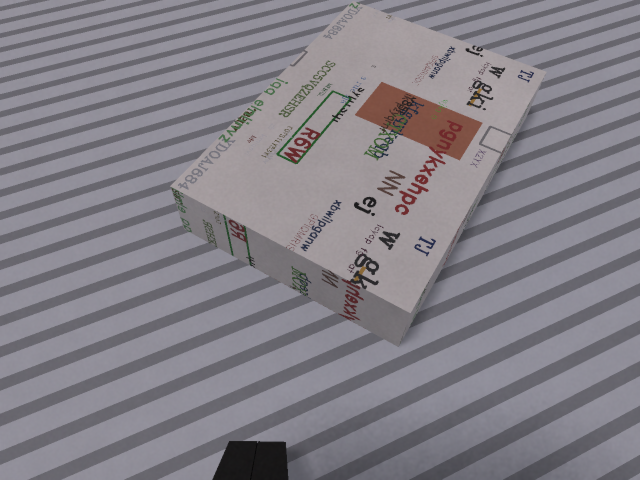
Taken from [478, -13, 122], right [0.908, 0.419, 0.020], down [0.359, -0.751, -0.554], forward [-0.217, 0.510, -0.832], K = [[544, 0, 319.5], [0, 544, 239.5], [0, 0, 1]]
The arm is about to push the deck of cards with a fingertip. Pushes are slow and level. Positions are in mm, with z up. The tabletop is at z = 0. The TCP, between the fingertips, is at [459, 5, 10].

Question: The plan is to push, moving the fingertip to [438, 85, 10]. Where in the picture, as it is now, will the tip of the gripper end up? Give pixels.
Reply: [326, 146]

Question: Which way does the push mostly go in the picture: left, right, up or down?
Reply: up

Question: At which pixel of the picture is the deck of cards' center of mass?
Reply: [372, 147]

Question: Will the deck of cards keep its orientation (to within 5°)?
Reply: No
